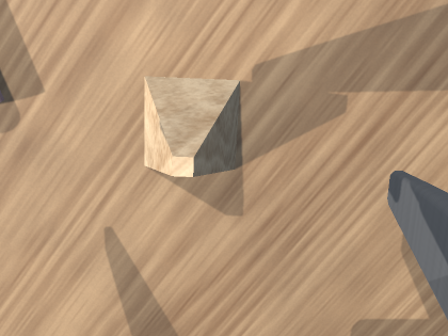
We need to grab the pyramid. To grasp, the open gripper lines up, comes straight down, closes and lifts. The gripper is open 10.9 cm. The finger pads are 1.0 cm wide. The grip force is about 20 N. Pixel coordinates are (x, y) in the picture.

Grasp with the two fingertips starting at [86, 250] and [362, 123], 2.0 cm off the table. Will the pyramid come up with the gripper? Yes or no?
No
